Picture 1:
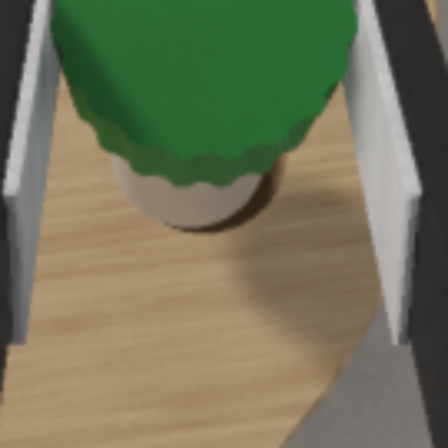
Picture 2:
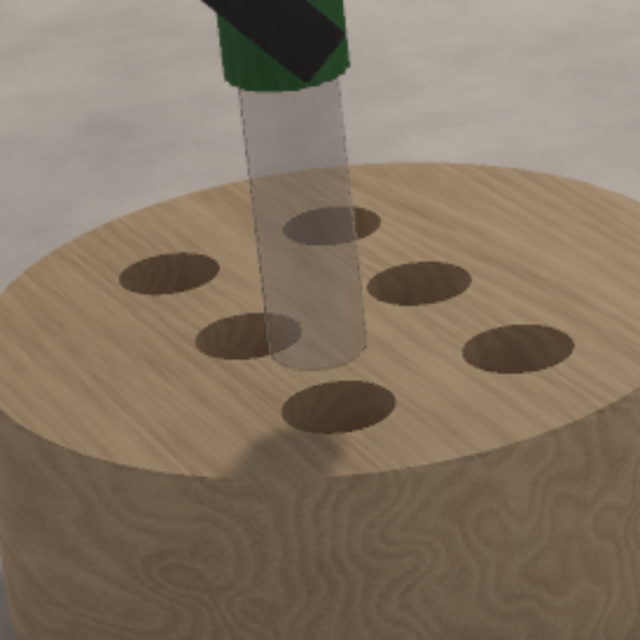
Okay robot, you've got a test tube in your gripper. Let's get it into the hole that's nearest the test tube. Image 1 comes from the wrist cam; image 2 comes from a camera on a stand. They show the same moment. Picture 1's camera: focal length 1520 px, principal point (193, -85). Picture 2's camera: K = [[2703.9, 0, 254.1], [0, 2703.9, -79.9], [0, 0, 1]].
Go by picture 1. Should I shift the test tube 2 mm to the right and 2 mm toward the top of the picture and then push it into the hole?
Yes. It's already straight, so go ahead.
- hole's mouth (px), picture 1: (203, 147)
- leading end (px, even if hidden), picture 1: (188, 150)
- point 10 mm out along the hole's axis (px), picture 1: (205, 133)
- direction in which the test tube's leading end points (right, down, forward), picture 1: [-0.02, 0.30, 0.95]
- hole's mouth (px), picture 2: (338, 406)
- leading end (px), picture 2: (318, 351)
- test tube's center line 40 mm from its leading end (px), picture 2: (293, 125)
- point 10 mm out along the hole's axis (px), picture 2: (332, 351)
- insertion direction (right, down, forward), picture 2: [0.11, 0.95, 0.28]
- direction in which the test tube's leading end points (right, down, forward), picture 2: [0.11, 0.95, 0.28]
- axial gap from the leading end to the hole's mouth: 10 mm
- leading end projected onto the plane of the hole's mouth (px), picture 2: (324, 404)
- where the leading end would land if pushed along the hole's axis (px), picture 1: (187, 163)
